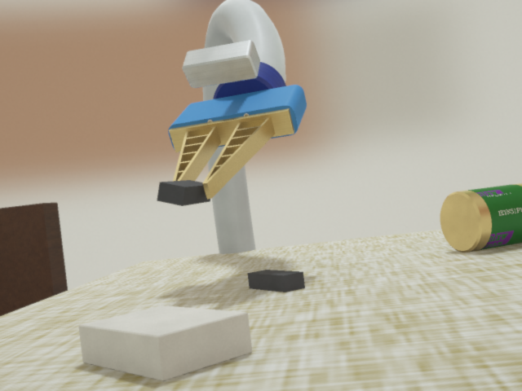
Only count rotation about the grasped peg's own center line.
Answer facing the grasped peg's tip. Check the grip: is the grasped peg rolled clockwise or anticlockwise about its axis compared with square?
clockwise
